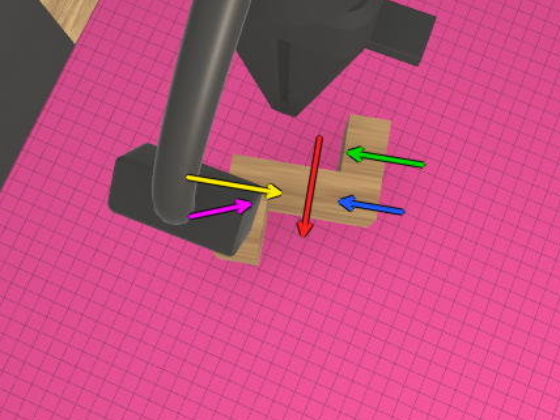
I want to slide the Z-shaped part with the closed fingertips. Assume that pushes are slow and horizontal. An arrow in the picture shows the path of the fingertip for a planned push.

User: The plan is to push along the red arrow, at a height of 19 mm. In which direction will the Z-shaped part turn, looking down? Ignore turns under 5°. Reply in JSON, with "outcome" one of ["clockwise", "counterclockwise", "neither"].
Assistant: {"outcome": "clockwise"}
